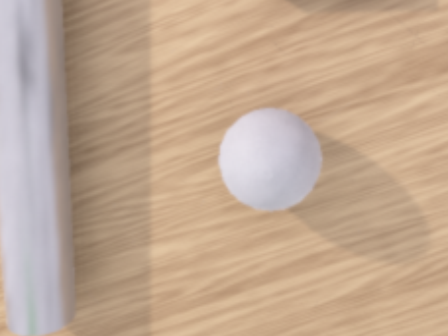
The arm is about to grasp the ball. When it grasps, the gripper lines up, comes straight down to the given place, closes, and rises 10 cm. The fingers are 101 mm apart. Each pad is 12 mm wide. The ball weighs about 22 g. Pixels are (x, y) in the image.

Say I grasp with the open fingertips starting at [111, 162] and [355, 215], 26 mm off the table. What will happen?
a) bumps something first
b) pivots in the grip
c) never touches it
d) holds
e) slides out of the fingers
e
